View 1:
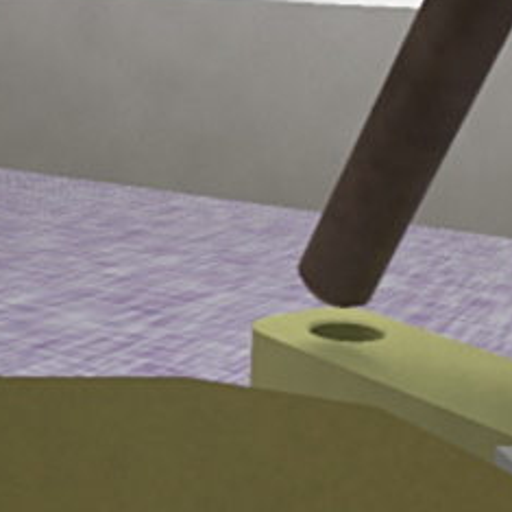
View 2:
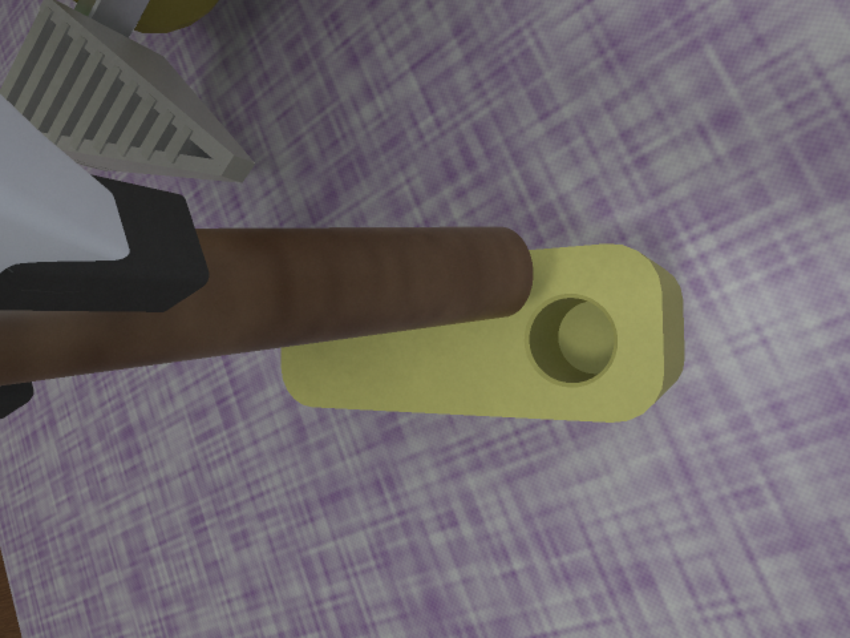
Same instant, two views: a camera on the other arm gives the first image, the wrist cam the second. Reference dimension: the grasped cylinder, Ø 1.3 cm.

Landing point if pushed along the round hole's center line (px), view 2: (528, 276)
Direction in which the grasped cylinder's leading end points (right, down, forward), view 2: [0.79, -0.10, 0.61]
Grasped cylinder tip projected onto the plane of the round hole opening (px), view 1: (326, 348)

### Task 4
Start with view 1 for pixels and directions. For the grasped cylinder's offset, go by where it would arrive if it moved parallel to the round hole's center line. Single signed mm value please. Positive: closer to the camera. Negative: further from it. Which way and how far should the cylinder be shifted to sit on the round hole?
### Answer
-11.6

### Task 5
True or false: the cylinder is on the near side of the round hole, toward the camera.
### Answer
True
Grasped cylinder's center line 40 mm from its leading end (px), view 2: (240, 290)
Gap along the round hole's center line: 0.0097 m
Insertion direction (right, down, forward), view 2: [0.47, 0.00, 0.88]
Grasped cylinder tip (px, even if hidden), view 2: (508, 271)
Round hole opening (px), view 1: (347, 329)
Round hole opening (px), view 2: (569, 340)
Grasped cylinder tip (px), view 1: (330, 290)
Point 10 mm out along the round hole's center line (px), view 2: (551, 342)
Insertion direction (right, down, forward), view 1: [-0.07, 0.97, 0.21]

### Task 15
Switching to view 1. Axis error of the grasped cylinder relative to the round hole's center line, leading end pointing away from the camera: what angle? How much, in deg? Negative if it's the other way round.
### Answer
15
